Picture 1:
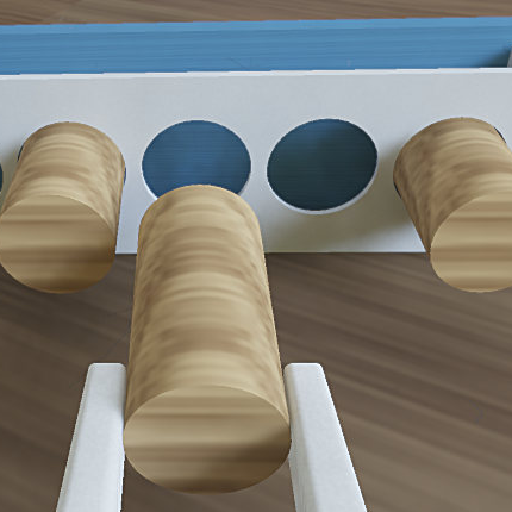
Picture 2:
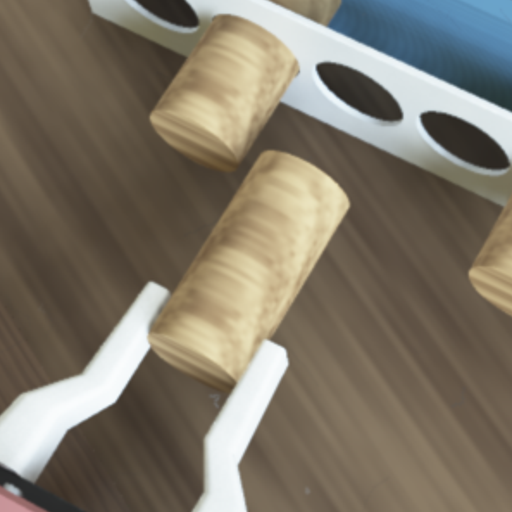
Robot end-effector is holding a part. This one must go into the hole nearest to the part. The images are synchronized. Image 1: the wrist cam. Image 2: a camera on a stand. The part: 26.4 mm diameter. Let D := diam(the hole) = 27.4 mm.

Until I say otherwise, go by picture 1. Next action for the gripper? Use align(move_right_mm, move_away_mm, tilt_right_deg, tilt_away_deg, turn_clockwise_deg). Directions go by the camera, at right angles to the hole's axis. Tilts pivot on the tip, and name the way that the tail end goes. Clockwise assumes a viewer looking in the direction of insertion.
align(-0.1, 0.2, 0, 0, 0)
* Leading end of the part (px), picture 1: (199, 236)
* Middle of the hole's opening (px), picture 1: (196, 169)
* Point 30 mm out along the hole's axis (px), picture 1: (198, 240)
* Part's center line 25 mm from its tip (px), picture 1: (201, 313)
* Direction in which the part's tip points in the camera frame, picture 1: [0.03, -0.58, 0.81]
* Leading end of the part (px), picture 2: (304, 182)
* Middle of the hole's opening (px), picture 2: (357, 94)
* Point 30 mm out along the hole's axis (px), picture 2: (301, 186)
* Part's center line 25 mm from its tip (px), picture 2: (255, 261)
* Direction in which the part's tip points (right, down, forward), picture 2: [0.47, -0.78, 0.42]
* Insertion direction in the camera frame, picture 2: [0.46, -0.78, 0.42]
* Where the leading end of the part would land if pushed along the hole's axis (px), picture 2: (357, 94)
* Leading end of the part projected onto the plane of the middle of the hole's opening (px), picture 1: (196, 168)
